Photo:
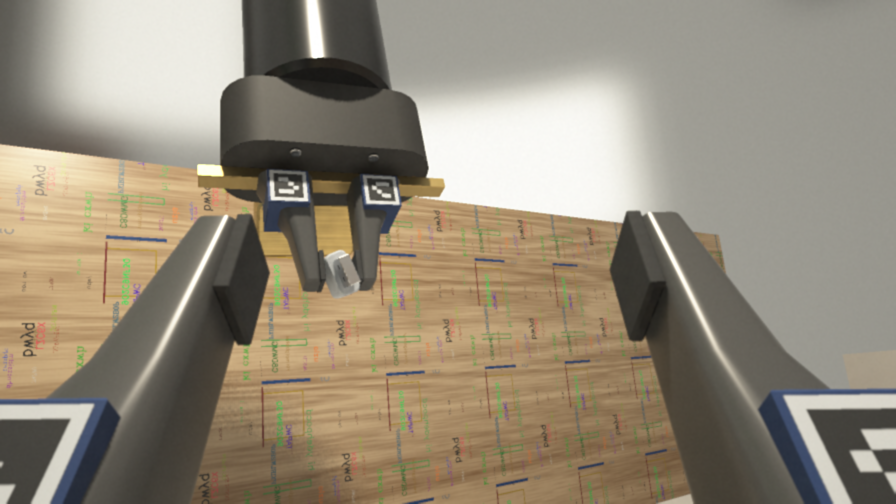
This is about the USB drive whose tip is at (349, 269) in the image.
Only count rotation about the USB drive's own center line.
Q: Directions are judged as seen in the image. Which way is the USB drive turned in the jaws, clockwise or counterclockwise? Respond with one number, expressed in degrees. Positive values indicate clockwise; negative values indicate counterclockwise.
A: -22
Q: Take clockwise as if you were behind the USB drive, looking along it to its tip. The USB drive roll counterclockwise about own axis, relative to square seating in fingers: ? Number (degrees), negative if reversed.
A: -22
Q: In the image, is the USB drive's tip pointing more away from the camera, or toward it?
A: toward
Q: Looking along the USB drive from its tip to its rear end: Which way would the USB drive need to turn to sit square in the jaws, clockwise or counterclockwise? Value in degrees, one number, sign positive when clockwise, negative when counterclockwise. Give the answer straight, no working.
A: 22
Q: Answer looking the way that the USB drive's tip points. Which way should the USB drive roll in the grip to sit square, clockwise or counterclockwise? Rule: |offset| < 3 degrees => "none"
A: counterclockwise
